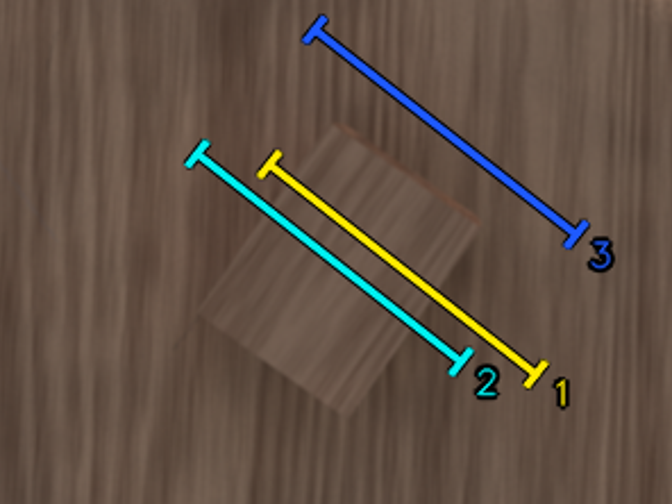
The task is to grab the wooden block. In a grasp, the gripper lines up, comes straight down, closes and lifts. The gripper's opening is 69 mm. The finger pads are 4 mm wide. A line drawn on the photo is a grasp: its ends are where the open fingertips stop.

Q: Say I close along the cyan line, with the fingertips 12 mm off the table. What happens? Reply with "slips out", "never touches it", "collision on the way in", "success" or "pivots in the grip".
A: success
